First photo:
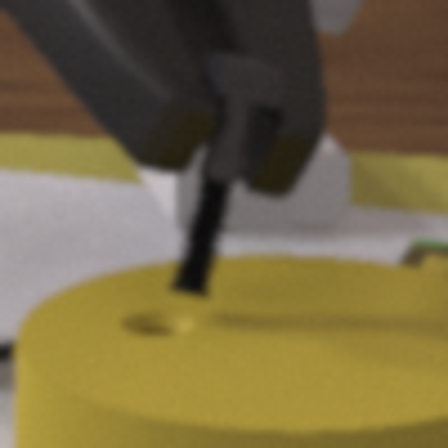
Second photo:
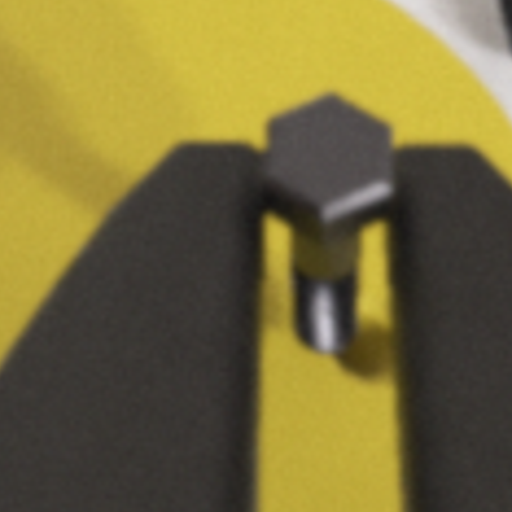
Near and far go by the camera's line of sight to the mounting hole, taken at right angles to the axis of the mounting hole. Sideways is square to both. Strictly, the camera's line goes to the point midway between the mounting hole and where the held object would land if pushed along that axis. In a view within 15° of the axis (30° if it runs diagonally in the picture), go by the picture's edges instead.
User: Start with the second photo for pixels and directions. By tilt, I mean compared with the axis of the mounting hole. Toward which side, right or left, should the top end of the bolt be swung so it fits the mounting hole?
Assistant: right
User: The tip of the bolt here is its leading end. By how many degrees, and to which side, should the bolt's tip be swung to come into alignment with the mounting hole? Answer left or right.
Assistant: 11 degrees, left
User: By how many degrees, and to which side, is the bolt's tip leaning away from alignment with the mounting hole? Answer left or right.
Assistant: 11 degrees, right
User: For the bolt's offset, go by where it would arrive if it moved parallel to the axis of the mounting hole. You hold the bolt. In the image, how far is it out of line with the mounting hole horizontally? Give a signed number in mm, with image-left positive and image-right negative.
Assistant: +3.8 mm
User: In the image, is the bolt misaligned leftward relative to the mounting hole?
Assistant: Yes
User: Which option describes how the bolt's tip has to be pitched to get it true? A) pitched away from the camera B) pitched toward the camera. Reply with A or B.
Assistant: B
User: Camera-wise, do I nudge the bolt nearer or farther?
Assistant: farther
